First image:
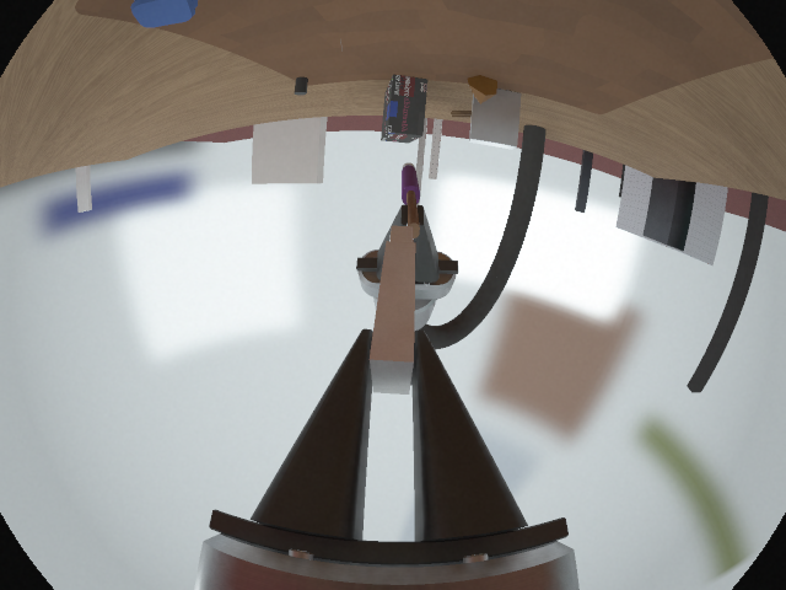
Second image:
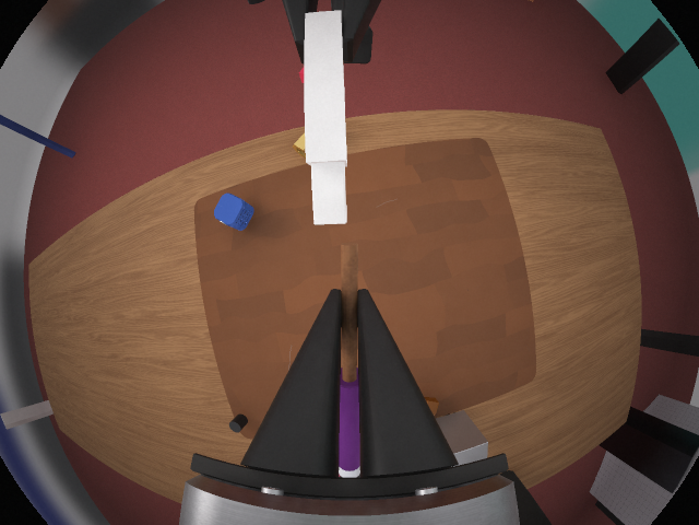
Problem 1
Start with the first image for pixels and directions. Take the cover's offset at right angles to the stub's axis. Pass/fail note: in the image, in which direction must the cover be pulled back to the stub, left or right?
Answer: Right
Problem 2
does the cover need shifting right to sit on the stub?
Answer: yes
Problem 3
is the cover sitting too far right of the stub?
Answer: no
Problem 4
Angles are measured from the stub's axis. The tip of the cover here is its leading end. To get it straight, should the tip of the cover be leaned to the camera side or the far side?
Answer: Lean it 5.5° to the far side.
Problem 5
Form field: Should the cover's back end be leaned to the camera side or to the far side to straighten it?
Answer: The back end should be leaned 5.5° to the camera side.
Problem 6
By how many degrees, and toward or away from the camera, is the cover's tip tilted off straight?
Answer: 5.5 degrees, toward the camera.
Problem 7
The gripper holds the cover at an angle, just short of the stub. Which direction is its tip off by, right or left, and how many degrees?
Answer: Right, 2.5 degrees
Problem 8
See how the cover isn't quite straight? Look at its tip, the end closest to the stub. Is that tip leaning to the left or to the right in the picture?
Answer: Right
